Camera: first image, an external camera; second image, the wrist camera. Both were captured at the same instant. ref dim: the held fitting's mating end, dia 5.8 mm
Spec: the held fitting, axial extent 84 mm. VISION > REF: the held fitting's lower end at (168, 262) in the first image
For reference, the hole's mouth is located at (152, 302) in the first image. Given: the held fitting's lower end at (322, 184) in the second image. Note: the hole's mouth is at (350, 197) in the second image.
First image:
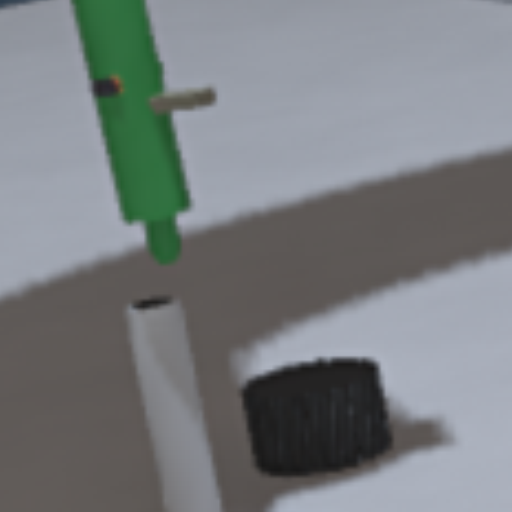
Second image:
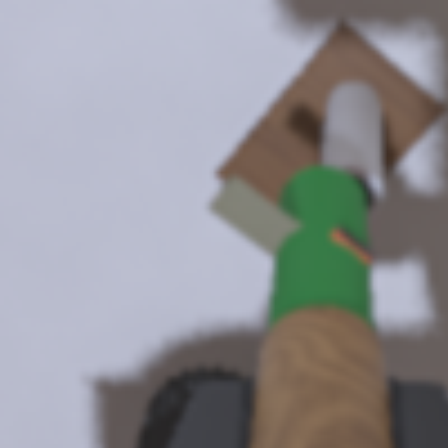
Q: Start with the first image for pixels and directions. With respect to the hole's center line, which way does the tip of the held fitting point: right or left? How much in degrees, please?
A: Right, 2°

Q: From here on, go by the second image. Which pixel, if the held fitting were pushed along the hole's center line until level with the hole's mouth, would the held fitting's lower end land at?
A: (323, 168)

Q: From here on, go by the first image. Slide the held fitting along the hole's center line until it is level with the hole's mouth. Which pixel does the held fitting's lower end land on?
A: (177, 303)

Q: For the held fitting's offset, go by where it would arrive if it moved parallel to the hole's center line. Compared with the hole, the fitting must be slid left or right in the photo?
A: Left

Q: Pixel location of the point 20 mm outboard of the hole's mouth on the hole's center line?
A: (129, 189)

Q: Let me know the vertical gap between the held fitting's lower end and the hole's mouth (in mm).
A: 7 mm

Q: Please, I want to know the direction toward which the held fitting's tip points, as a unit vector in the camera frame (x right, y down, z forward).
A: [0.20, 0.94, 0.29]

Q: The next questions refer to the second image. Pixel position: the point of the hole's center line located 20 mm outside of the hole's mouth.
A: (348, 247)

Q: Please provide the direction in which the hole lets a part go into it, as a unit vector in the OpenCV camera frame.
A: [0.04, -0.45, 0.89]

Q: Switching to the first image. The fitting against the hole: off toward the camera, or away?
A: toward the camera

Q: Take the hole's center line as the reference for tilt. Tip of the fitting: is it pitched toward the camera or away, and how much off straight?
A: Toward, 2°

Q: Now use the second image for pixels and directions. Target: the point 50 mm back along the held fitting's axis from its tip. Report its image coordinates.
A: (321, 352)

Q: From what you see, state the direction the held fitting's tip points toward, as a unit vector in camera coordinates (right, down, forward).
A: [0.01, -0.48, 0.87]
